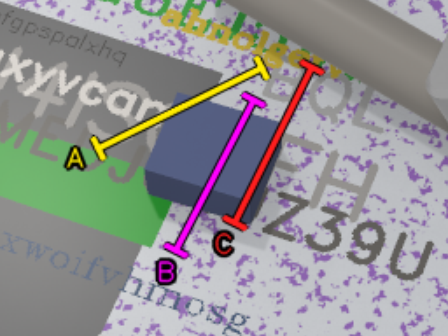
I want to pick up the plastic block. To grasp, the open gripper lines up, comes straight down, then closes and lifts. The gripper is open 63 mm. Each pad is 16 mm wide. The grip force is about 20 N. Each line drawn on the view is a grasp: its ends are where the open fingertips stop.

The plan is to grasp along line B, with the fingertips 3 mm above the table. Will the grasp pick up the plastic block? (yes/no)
yes
